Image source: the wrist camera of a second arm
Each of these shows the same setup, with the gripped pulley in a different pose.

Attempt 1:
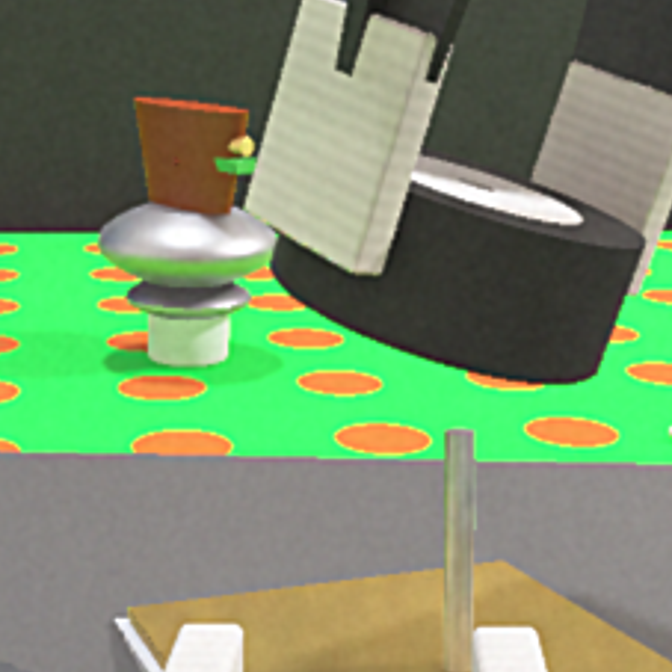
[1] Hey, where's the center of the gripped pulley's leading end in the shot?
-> [433, 317]
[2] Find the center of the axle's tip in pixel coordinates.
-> [460, 431]
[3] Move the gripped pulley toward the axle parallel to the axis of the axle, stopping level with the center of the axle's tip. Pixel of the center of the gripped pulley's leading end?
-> [432, 443]
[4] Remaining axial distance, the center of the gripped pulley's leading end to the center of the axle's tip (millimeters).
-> 20.2 mm

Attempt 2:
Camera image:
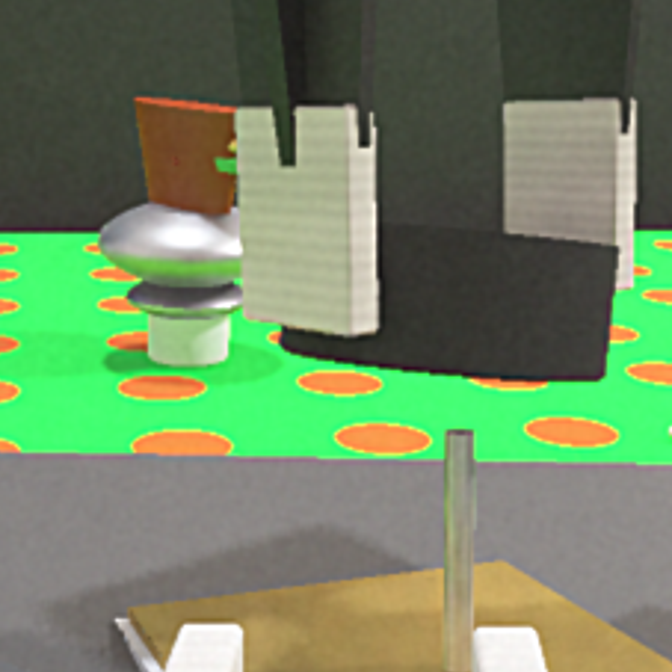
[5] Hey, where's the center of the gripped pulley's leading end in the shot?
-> [440, 364]
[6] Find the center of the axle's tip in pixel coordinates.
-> [460, 431]
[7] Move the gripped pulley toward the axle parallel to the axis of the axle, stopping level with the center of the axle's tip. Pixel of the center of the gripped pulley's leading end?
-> [440, 429]
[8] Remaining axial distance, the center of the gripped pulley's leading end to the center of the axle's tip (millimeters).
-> 11.0 mm

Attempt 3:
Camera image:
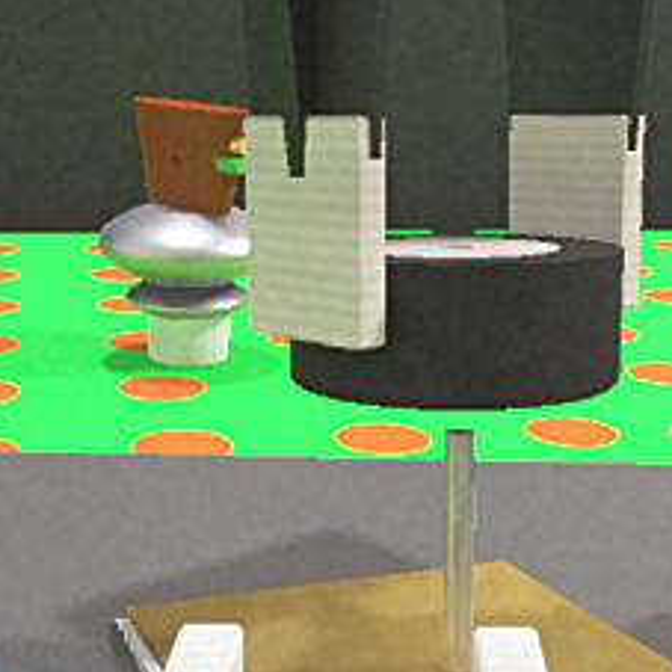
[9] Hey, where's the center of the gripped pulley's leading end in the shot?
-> [453, 378]
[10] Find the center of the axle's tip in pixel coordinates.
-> [460, 431]
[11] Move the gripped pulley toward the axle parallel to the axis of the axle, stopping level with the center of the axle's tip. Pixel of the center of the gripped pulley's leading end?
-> [453, 431]
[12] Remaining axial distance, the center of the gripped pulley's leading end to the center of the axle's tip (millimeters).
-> 8.8 mm

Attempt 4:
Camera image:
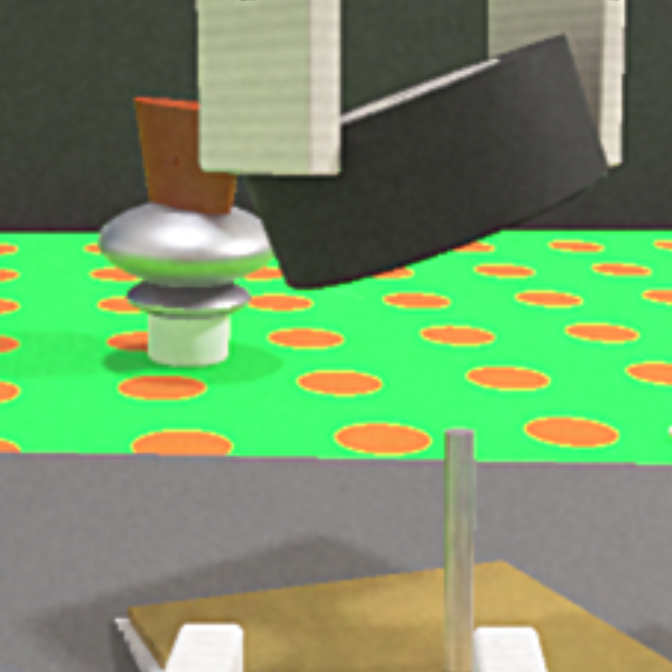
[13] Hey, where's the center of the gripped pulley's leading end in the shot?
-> [446, 228]
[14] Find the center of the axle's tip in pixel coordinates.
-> [460, 431]
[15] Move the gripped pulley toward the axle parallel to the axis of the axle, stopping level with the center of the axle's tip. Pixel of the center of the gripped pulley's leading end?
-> [444, 437]
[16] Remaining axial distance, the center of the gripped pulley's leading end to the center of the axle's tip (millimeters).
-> 33.9 mm

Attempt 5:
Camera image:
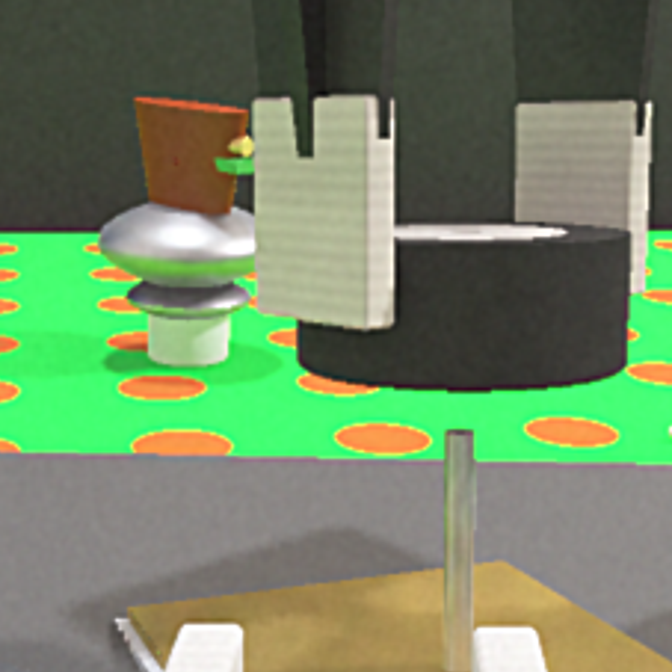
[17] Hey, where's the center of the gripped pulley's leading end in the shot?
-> [460, 364]
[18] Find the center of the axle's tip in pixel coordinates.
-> [460, 431]
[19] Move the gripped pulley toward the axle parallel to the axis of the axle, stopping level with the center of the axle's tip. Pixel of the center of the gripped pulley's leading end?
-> [460, 431]
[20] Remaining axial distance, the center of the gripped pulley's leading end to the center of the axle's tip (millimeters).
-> 11.3 mm

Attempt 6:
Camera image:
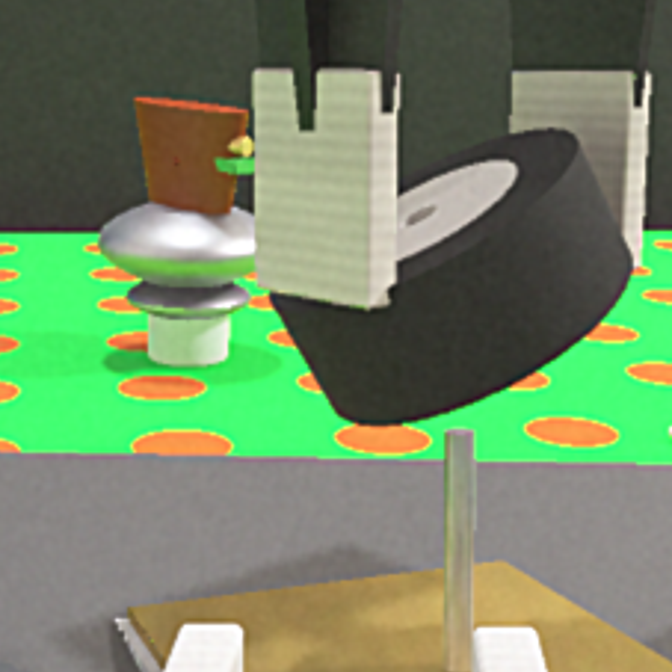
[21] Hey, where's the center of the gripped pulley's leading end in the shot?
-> [479, 331]
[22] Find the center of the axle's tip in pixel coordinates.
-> [460, 431]
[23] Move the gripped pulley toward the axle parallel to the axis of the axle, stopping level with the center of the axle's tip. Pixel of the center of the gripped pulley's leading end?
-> [478, 434]
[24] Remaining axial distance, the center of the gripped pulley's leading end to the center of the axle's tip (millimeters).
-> 17.1 mm

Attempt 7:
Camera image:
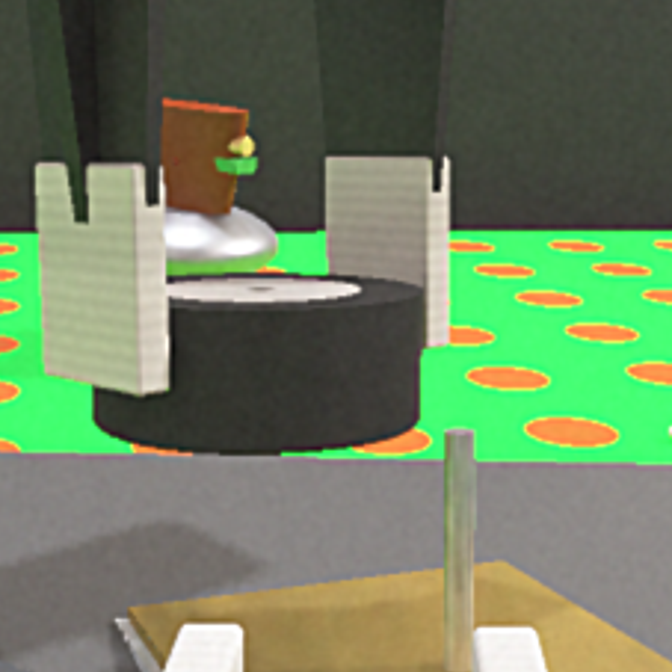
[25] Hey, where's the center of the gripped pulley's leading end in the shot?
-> [258, 419]
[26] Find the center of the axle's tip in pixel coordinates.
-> [460, 431]
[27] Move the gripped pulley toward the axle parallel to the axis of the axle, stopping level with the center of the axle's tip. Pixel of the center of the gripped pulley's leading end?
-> [258, 431]
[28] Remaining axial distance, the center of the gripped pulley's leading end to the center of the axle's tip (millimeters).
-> 2.0 mm

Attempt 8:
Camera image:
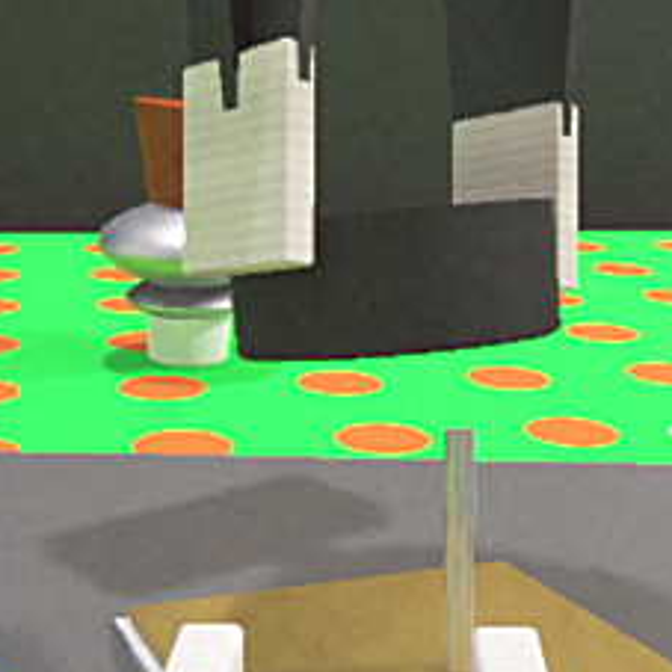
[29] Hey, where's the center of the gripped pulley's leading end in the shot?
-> [398, 343]
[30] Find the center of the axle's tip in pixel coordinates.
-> [460, 431]
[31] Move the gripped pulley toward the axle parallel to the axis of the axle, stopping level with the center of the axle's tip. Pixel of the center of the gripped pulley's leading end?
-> [398, 427]
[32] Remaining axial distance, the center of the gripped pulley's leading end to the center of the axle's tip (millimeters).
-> 14.2 mm
